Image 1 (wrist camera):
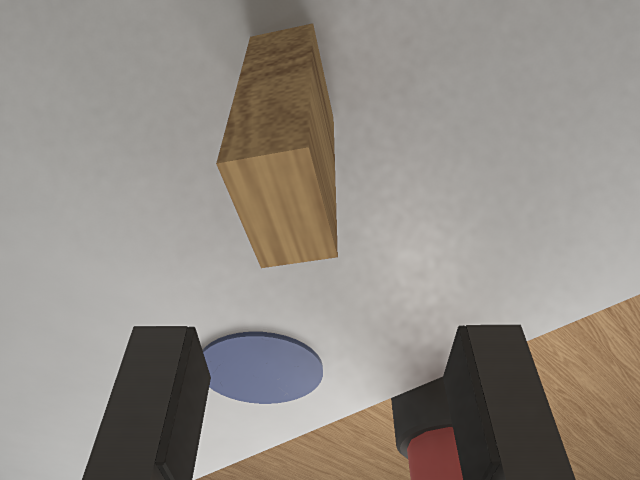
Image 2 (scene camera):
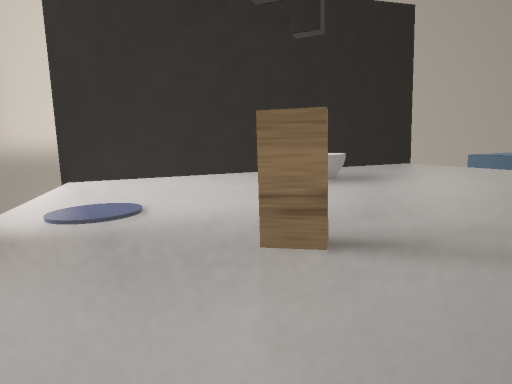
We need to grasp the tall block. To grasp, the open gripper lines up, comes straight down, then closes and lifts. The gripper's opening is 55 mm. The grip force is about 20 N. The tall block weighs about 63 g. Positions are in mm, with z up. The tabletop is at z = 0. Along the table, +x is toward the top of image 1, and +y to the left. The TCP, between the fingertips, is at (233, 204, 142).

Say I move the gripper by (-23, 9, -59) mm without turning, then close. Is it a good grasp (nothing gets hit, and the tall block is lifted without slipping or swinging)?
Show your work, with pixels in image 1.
Open fingertips: (218, 243) and (378, 242)
Their height above the table: 83 mm
Way in: clear.
The fingers overlap it by 7 mm from their tips.
Width at the pads: 28 mm
Once gripped, the pads press on it about 5° from head-on.
Weight: about 63 g
Center of mass: (289, 135), 17 mm horizontally from the middle of where it's gripped
The pads can hold that.
Answer: Yes

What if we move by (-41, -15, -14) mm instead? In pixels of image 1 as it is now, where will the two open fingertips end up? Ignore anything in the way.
(284, 389) and (467, 389)

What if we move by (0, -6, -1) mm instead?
(231, 349) and (475, 348)
